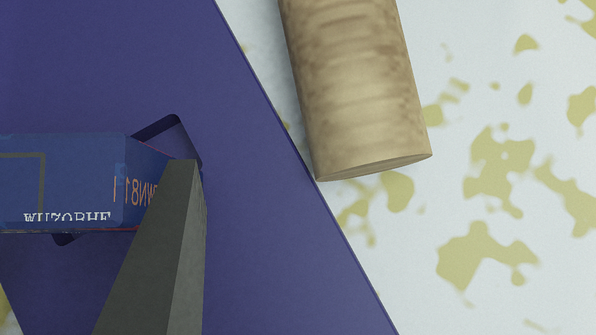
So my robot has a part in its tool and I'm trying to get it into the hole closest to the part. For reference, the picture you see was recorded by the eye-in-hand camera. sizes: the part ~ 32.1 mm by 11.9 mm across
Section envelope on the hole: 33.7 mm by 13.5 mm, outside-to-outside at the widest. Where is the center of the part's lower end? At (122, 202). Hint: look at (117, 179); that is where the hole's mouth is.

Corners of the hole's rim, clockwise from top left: (30, 190), (175, 110), (205, 167), (58, 249)
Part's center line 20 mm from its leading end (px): (76, 194)
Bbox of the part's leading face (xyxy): [43, 174, 199, 229]
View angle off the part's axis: 21 degrees
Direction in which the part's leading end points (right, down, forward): [0.01, 0.15, 0.99]
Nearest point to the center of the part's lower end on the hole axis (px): (109, 177)
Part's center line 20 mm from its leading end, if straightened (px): (72, 196)

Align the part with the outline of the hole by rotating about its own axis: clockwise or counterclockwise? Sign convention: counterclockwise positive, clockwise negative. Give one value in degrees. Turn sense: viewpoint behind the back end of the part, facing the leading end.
28

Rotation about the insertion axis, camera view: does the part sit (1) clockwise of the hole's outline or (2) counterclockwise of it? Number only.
1

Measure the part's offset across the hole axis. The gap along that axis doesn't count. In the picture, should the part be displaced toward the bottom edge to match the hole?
No

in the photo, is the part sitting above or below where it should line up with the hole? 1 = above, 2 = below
2

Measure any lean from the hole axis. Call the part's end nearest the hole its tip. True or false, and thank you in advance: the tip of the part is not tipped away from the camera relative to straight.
False

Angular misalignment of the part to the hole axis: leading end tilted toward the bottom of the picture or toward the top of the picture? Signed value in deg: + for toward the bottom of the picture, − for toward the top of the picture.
1

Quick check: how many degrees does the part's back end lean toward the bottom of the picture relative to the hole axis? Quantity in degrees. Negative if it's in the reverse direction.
-1

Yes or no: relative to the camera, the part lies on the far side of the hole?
No

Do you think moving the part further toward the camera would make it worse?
Yes
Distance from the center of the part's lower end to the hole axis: 5 mm
